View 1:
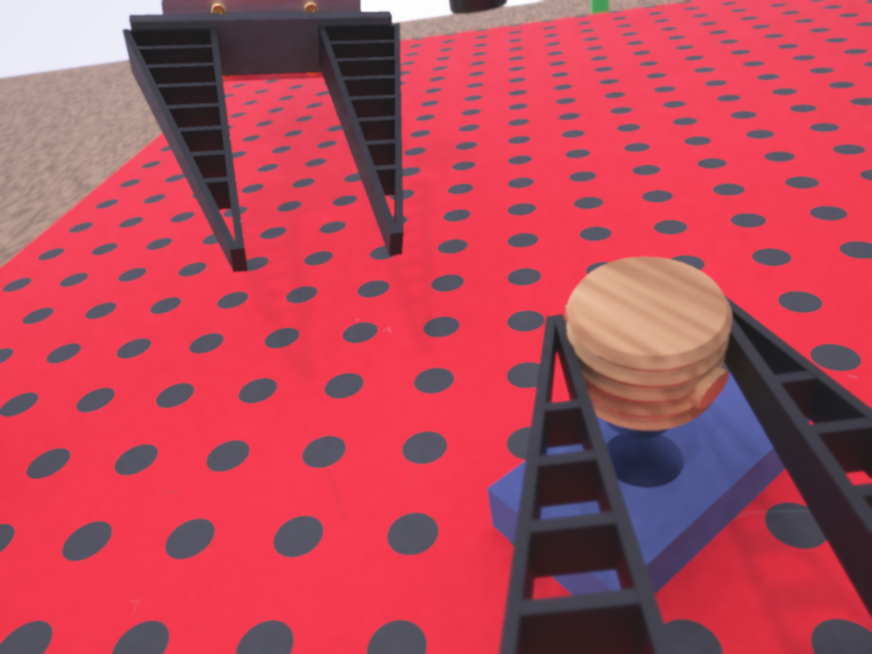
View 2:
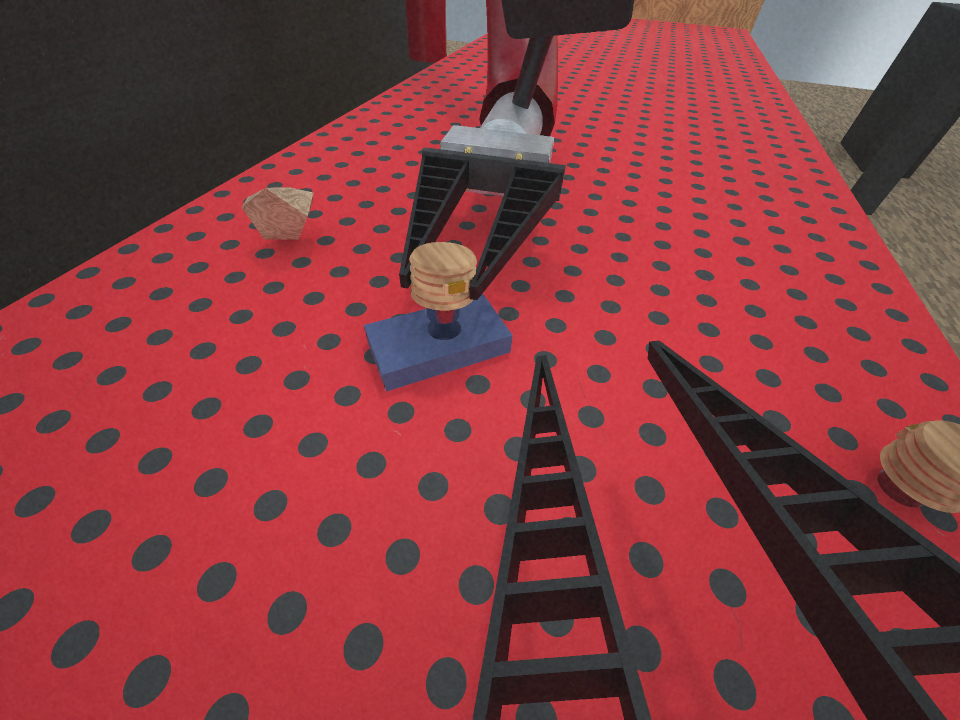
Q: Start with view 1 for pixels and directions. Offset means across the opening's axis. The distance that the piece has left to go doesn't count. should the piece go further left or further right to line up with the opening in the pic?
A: further right
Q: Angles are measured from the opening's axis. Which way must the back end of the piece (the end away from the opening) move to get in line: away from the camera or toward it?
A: Away from the camera
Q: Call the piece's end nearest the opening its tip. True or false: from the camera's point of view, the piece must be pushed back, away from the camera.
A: False
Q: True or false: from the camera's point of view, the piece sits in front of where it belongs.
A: False
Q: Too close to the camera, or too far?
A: Too far.
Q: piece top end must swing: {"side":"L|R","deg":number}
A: {"side":"L","deg":2.4}
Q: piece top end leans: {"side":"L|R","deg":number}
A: {"side":"R","deg":2.4}
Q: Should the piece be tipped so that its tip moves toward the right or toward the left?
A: Its tip should move toward the right.
